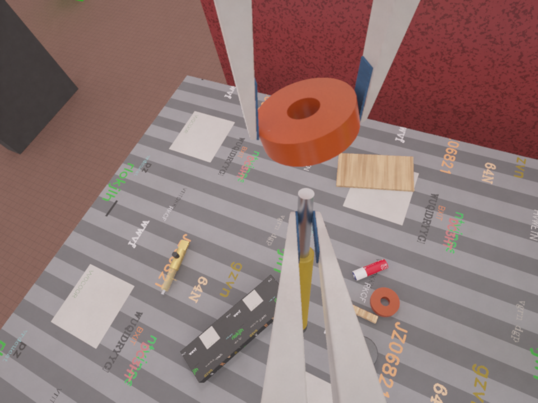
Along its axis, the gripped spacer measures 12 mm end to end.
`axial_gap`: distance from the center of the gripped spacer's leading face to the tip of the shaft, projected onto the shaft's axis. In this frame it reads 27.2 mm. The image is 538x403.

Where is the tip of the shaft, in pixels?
[306, 193]

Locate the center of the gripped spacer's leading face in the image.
[310, 132]

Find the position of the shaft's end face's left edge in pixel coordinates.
[298, 193]

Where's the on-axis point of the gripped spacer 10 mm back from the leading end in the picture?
[304, 111]

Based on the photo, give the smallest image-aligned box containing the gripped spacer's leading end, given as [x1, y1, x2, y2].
[264, 101, 360, 167]

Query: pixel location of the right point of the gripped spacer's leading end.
[360, 123]

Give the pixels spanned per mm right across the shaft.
2.3

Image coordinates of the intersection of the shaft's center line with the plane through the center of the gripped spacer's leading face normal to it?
[309, 141]

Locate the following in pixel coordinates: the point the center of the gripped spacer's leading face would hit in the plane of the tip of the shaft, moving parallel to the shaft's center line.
[306, 183]

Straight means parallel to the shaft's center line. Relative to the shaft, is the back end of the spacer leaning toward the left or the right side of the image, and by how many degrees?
Toward the left side, 15 degrees

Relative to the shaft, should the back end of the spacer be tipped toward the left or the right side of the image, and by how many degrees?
Toward the right side, 15 degrees

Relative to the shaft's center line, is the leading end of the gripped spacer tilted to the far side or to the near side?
far side

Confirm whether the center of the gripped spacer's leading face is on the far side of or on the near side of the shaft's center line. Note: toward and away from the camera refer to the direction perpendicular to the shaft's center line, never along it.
far side

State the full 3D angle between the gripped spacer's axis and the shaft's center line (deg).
16
